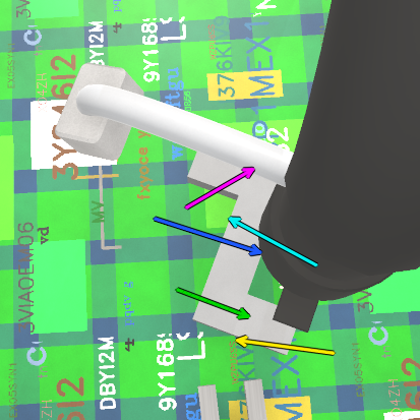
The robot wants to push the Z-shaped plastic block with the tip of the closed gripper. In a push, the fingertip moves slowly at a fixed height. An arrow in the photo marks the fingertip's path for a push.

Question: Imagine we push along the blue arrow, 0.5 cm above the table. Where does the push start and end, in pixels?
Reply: From [155, 218] to [259, 252]

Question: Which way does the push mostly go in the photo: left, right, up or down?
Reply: right

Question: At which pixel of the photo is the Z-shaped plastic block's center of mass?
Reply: [242, 245]

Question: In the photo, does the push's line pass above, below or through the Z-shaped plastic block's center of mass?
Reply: Through it

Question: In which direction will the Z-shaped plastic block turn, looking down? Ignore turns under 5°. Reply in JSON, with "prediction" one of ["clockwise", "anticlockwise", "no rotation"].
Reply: {"prediction": "no rotation"}
